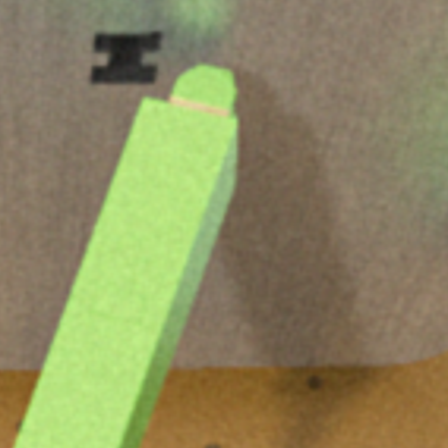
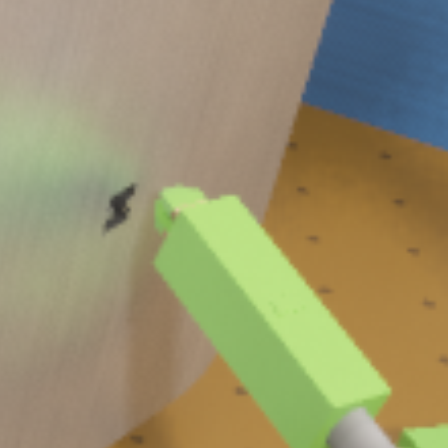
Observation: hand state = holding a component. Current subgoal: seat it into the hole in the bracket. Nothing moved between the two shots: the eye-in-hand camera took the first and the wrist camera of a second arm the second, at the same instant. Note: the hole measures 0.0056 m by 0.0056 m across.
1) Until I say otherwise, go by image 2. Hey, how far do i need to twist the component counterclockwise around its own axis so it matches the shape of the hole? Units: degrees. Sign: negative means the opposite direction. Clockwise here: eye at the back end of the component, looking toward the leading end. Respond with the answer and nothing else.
-7

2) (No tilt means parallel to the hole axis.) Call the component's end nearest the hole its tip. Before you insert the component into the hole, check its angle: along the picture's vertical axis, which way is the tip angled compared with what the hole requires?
Up

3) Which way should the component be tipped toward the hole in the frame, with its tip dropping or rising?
dropping

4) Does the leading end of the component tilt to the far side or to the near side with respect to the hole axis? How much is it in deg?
10 degrees to the far side

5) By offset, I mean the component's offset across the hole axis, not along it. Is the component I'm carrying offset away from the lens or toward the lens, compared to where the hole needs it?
It's offset away from the lens.

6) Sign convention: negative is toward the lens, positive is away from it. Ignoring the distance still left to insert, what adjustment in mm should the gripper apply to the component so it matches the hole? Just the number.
-6.6

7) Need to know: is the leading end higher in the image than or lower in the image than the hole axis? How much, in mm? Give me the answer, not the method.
4.0 mm higher

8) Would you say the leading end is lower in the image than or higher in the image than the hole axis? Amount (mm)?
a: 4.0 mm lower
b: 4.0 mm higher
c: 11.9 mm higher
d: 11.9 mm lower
b
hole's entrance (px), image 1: (125, 59)
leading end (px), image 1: (215, 77)
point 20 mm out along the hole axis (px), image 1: (136, 245)
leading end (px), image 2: (166, 195)
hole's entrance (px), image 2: (119, 208)
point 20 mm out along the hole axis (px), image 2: (259, 274)
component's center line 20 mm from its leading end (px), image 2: (253, 306)
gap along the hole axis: 2.1 mm
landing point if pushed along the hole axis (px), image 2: (152, 188)
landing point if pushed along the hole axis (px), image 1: (213, 58)

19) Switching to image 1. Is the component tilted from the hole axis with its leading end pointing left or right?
right
